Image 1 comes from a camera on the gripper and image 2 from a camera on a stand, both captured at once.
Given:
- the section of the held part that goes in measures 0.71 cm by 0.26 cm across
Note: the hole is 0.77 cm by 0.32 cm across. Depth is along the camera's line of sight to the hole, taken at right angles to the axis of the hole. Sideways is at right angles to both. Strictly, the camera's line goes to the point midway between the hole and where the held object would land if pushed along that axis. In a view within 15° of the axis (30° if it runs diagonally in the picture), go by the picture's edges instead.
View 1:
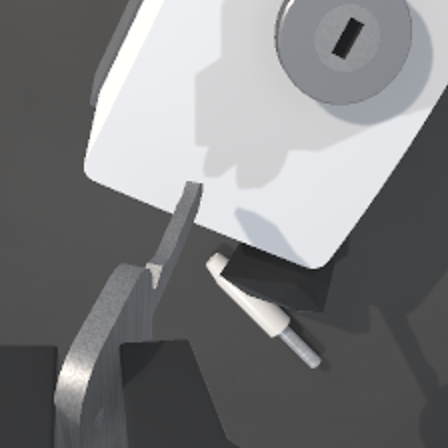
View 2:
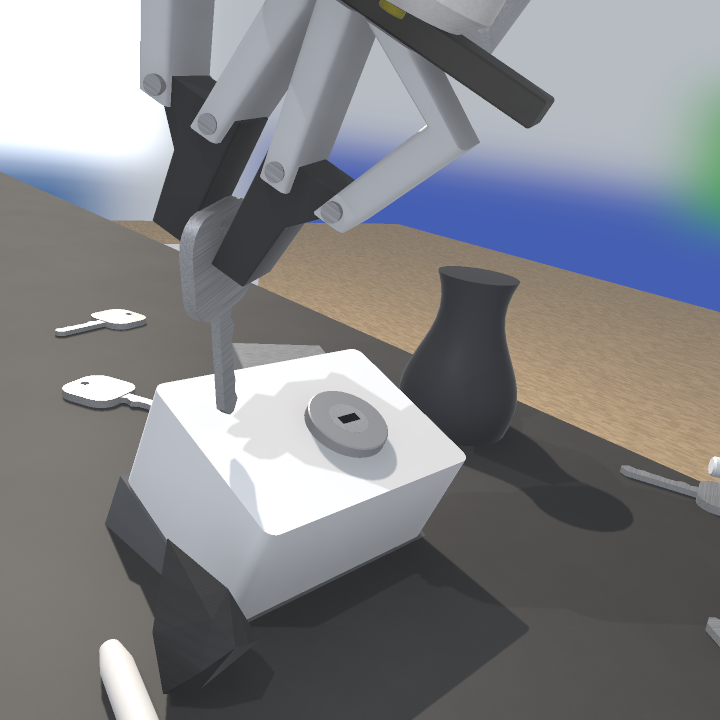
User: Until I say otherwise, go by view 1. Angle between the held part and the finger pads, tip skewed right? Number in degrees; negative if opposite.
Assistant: 24
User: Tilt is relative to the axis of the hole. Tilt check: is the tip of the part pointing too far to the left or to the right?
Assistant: right
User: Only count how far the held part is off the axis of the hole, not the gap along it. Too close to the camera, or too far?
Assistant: Too far.
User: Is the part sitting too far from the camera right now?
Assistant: Yes
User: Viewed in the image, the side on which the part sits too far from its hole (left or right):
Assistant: Left
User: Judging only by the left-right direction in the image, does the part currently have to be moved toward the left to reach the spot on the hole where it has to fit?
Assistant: No
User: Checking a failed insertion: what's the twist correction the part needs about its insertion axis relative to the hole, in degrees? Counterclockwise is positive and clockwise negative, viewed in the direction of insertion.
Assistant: -25°
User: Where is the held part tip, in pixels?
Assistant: [196, 186]
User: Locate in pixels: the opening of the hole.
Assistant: [347, 38]
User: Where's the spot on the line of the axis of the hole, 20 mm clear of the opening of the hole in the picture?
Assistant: [383, 76]
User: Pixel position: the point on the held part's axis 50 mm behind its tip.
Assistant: [101, 388]
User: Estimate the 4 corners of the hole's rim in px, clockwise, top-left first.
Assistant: [350, 16], [364, 24], [344, 59], [331, 52]
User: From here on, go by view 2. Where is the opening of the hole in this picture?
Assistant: [349, 418]
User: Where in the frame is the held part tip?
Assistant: [227, 411]
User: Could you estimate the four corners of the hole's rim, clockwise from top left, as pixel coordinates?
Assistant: [337, 417], [354, 412], [360, 419], [343, 424]
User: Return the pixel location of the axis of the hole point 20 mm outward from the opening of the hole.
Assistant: [373, 369]
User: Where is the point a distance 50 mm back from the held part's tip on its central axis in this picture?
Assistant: [218, 247]
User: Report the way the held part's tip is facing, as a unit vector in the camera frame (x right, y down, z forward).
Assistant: [-0.05, 0.84, 0.54]
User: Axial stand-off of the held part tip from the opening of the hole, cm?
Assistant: 0.20 cm
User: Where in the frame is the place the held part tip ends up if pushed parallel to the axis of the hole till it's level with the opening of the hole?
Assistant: [225, 416]
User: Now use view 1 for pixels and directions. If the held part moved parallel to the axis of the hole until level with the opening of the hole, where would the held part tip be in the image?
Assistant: [195, 181]
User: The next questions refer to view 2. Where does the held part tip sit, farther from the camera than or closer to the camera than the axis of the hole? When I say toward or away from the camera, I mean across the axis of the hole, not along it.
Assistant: Closer
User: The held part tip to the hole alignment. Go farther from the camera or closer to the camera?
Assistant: Farther
